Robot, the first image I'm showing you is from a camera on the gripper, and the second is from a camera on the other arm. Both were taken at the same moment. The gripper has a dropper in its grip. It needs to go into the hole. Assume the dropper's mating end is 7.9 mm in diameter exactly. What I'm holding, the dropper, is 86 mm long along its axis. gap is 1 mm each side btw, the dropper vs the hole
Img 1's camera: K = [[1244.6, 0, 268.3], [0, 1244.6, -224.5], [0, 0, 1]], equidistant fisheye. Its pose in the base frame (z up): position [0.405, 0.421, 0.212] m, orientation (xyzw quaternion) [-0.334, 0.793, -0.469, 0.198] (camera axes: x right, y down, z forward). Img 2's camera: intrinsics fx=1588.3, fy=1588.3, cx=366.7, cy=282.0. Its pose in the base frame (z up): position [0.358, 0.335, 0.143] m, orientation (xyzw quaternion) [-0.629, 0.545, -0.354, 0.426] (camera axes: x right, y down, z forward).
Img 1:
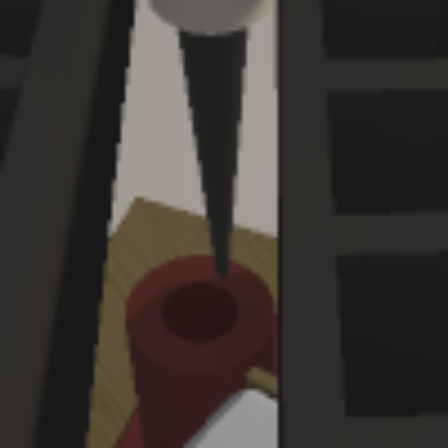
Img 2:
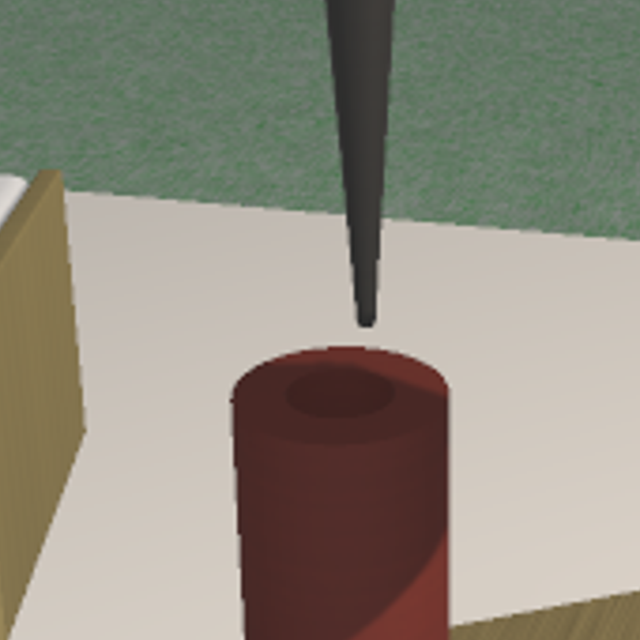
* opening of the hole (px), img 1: (199, 311)
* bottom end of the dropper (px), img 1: (222, 272)
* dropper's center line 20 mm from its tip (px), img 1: (217, 164)
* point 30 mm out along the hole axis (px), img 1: (189, 155)
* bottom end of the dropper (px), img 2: (366, 323)
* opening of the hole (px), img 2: (340, 392)
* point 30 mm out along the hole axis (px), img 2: (331, 63)
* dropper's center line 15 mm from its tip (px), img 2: (362, 157)
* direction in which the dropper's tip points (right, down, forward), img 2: [0.02, 0.92, 0.39]
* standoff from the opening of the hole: 7.6 mm
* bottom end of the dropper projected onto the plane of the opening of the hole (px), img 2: (367, 402)
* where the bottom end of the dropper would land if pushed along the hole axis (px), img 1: (223, 307)
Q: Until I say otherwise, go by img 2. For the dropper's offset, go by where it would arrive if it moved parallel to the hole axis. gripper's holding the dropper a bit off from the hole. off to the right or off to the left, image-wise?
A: to the right
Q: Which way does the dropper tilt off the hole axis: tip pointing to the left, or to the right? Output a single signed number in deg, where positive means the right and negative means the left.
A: 0.0
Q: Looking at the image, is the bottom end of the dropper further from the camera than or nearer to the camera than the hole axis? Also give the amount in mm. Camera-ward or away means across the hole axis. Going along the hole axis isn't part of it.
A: 2.0 mm nearer
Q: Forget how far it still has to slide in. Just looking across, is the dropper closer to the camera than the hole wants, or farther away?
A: closer
